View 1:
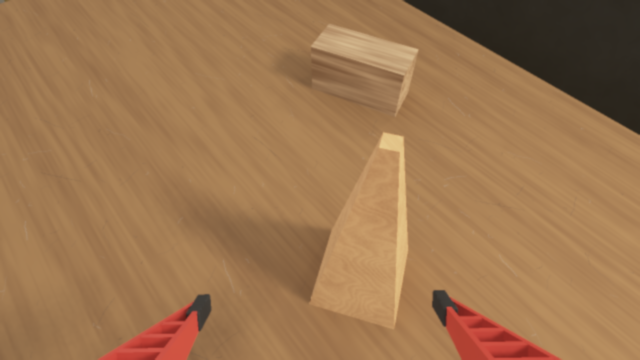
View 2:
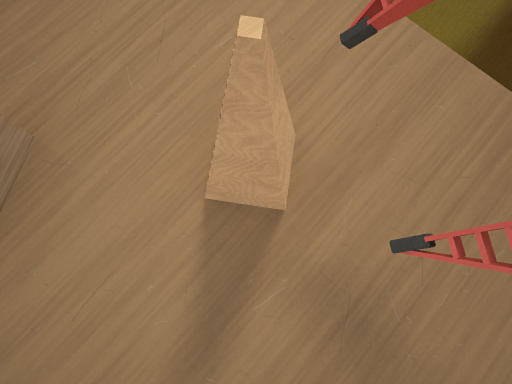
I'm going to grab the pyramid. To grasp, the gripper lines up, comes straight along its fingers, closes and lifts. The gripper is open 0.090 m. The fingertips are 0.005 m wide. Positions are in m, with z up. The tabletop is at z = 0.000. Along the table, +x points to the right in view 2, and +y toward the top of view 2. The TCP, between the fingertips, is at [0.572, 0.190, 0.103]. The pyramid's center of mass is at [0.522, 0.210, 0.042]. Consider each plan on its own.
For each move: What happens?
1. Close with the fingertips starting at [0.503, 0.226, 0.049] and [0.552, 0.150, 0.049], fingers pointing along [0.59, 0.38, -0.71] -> A finger hits the pyramid on the way in.
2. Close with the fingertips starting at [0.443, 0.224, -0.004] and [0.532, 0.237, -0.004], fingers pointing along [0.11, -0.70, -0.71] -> A finger hits the table on the way in.
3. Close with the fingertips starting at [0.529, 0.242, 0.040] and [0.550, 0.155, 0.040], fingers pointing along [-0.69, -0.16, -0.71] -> It slips out as the fingers close.
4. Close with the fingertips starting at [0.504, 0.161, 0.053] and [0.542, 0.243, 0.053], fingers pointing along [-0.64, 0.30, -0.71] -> It's held firmly, and lifts cleanly.
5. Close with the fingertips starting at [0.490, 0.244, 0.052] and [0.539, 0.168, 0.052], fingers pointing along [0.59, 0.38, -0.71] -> It slips out as the fingers close.
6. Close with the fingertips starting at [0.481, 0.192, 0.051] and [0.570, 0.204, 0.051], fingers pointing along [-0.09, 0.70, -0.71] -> It's held firmly, and lifts cleanly.
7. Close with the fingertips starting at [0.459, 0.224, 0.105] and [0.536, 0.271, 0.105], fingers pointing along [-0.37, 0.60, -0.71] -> It's held firmly, and lifts cleanly.
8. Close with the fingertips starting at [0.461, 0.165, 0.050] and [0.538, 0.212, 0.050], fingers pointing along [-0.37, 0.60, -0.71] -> A finger hits the pyramid on the way in.
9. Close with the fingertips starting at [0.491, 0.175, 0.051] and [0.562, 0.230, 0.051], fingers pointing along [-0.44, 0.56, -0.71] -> It slips out as the fingers close.
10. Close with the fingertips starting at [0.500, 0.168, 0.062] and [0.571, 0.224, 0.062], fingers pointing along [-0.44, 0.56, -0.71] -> It slips out as the fingers close.
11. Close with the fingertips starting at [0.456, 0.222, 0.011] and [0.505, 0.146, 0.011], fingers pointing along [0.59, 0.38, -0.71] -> The fingers miss it, and close on air.
